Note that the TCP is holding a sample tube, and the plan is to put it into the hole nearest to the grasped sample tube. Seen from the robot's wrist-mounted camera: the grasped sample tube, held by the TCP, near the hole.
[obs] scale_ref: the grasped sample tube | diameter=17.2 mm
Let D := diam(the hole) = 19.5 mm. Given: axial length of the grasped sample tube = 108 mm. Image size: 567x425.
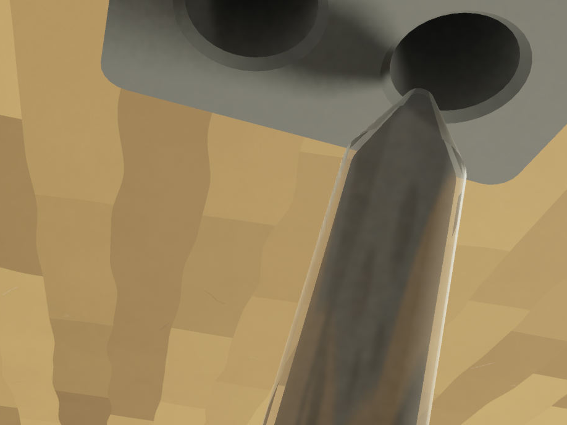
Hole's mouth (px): [454, 71]
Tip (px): [419, 99]
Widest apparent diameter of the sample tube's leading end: 29 px
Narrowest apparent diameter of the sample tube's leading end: 22 px
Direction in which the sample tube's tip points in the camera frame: [0.28, -0.76, 0.58]
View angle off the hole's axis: 42.6 degrees
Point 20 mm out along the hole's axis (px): [467, 171]
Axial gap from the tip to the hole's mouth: 4.4 mm
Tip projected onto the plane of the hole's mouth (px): [417, 79]
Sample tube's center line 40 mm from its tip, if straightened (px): [438, 337]
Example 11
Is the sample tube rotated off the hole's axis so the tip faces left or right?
Right
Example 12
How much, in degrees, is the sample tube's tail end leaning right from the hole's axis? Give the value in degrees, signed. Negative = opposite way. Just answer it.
-11.2
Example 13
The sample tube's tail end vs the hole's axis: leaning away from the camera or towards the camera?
Towards
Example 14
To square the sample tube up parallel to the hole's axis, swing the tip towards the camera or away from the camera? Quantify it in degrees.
Towards, 5.0 degrees
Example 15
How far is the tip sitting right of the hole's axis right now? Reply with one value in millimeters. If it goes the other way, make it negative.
-5.5
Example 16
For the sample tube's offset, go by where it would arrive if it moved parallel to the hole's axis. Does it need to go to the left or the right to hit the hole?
right
